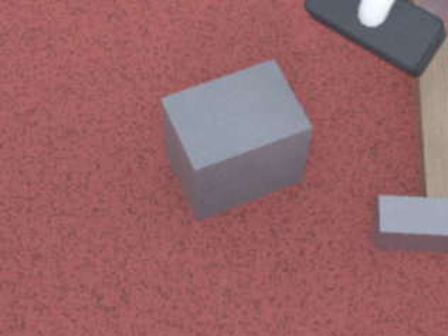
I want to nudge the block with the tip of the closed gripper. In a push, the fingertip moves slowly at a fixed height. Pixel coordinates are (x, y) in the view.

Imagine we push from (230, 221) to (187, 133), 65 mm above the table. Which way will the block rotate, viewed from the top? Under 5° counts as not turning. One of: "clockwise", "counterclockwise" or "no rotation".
clockwise
